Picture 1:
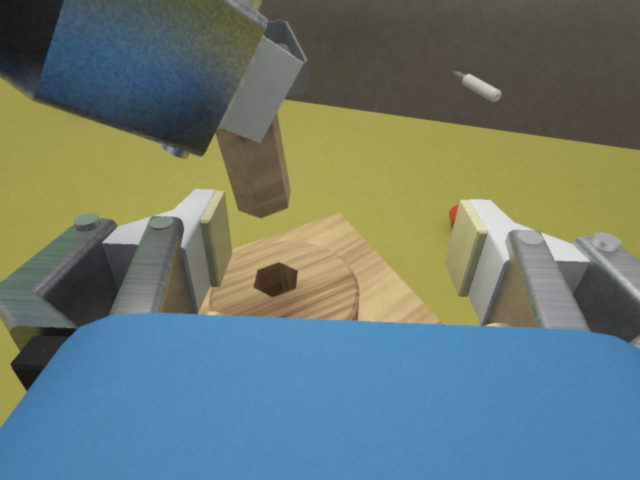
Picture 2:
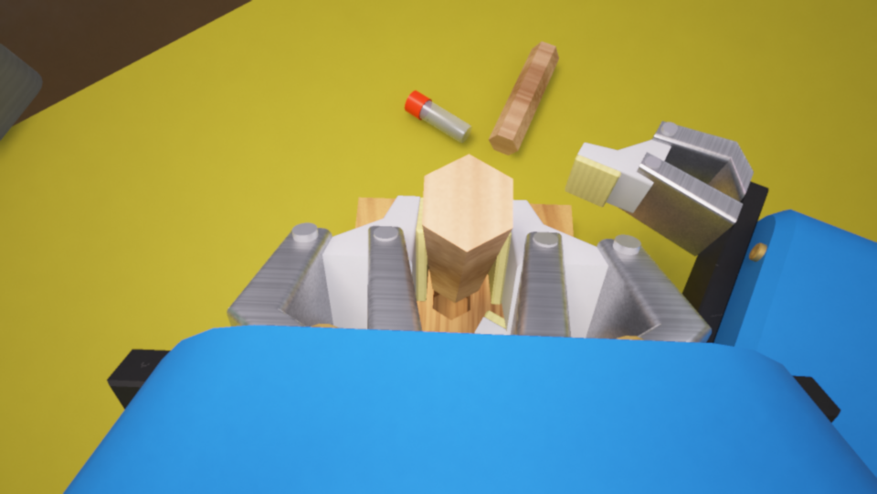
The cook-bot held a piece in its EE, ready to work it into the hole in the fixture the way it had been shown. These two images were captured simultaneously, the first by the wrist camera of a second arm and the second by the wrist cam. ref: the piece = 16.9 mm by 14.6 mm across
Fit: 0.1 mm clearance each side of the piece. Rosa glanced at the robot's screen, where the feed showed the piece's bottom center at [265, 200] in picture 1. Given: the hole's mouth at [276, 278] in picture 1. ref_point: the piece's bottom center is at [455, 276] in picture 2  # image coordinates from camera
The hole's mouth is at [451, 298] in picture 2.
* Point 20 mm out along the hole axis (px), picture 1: [270, 236]
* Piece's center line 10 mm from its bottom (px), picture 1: [258, 171]
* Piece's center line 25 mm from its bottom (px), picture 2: [458, 259]
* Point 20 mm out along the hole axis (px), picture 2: [453, 287]
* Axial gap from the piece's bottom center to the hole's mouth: 34.0 mm
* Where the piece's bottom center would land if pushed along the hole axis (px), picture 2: [452, 298]
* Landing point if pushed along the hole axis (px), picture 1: [276, 279]
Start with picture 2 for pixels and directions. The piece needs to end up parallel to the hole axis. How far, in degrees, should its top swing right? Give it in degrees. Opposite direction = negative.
1
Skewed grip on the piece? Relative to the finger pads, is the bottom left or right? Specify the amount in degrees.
1° right
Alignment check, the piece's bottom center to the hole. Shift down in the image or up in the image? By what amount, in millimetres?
0.0 mm
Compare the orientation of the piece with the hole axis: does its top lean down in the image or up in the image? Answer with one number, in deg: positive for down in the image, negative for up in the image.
4
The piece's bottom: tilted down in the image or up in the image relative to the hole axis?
Up
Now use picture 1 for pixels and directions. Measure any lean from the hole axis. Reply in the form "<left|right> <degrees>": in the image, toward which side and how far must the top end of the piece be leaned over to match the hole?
right 4
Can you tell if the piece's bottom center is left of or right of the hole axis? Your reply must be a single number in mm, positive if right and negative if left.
0.0
